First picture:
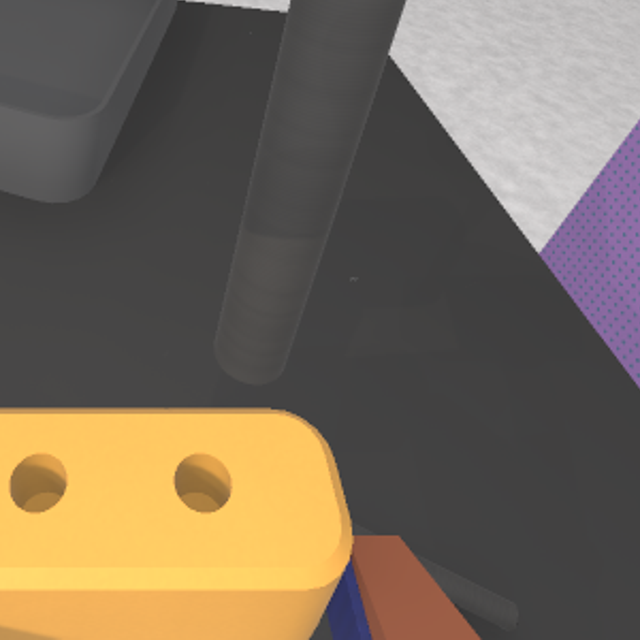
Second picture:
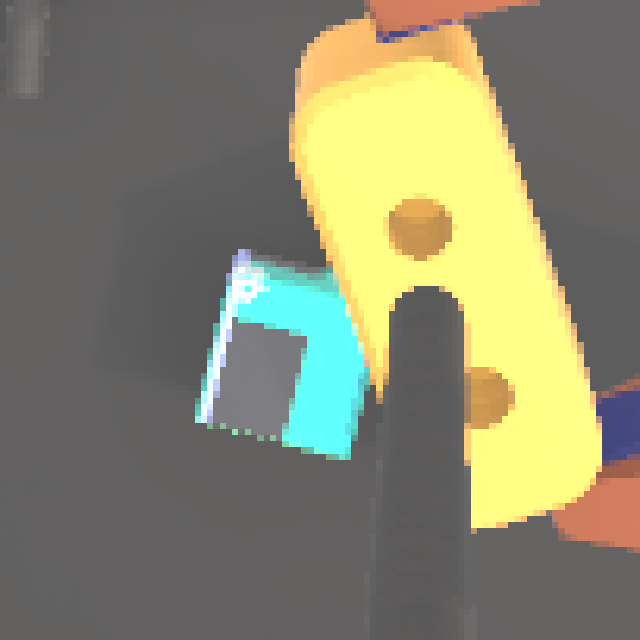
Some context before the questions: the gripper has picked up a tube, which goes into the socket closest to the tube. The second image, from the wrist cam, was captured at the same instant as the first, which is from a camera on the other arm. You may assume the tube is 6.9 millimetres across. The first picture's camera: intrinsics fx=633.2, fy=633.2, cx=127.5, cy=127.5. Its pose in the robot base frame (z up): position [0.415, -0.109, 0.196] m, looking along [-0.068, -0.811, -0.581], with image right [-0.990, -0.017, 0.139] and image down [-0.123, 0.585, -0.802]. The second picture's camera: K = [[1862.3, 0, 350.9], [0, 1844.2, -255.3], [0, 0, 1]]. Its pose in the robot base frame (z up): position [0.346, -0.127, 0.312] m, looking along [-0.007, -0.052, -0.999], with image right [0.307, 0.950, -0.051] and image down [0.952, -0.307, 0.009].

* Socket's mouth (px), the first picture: [202, 482]
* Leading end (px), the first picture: [249, 352]
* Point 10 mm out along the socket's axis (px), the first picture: [208, 438]
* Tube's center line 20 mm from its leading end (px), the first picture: [293, 193]
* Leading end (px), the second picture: [427, 321]
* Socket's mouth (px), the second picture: [419, 228]
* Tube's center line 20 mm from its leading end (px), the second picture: [424, 421]
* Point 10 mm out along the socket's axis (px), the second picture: [422, 268]
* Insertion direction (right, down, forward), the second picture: [0.01, -0.14, 0.99]
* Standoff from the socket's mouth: 27.4 mm
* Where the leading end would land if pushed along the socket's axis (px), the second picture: [419, 203]
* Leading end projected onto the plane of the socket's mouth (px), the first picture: [224, 489]
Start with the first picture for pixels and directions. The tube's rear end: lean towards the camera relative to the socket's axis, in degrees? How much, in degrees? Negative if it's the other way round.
-2
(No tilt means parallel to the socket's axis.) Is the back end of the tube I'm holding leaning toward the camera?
No.
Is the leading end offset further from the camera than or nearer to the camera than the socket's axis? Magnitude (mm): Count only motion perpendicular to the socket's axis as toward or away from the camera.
0.2 mm nearer
